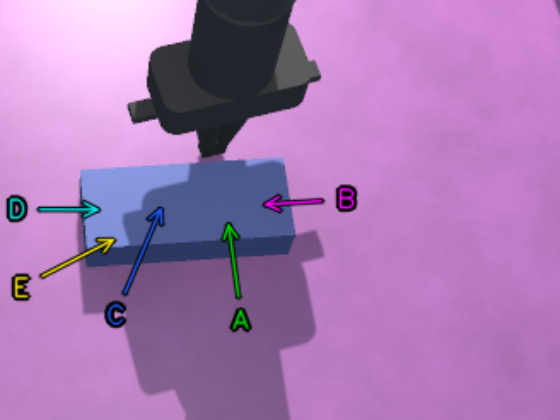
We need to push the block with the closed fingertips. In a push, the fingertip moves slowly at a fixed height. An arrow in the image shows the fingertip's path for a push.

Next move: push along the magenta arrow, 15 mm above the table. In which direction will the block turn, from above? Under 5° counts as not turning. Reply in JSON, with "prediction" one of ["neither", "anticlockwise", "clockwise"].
{"prediction": "neither"}

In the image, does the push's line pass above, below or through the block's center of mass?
Through it

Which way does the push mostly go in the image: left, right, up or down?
left

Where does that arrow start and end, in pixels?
From (321, 200) to (266, 204)
